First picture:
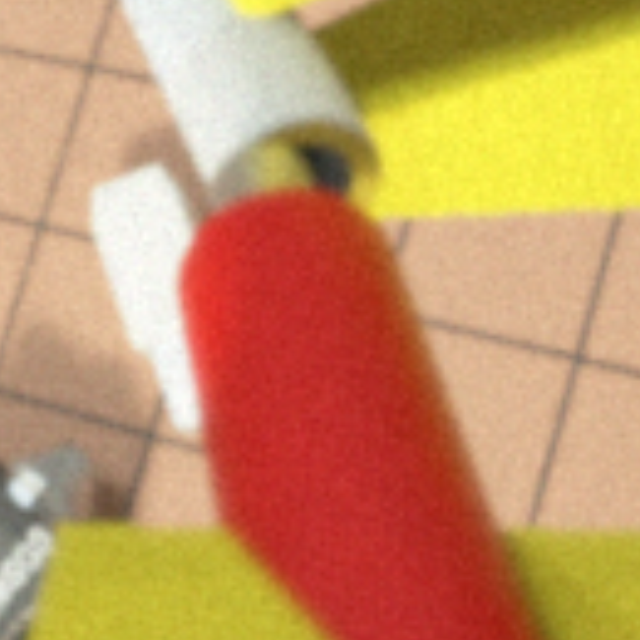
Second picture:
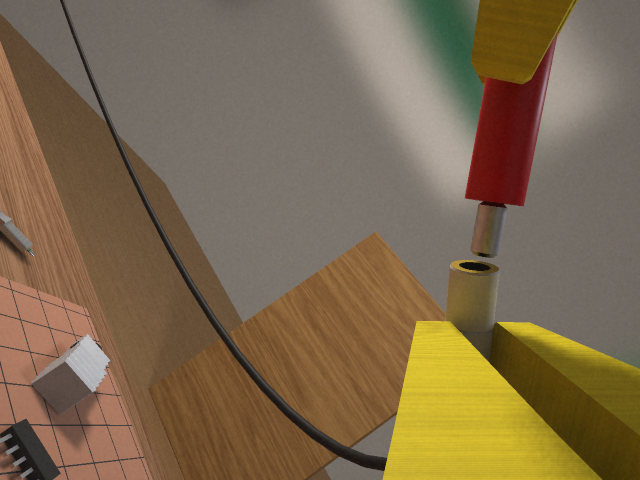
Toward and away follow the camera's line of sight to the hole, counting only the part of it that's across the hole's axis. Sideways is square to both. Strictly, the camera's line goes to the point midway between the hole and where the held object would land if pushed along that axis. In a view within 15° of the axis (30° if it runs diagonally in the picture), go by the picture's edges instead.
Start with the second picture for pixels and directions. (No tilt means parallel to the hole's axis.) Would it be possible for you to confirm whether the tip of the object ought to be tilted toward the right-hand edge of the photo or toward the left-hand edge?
It ought to be tilted toward the right-hand edge.
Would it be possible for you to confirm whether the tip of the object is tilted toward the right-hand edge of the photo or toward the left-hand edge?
It is tilted toward the left-hand edge.
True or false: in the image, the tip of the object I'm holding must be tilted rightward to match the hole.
True
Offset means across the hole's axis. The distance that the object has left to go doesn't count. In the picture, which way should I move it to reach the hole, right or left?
left
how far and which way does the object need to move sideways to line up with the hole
1.5 mm left
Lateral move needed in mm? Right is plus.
-1.5 mm
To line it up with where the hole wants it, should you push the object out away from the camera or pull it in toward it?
Pull in
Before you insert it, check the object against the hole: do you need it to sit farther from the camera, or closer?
Closer
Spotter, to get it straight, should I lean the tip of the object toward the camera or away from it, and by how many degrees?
Away from the camera, 8°
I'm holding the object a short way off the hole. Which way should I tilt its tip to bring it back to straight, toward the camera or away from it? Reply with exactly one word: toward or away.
away
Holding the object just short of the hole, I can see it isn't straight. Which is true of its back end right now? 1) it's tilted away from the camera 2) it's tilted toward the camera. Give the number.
1
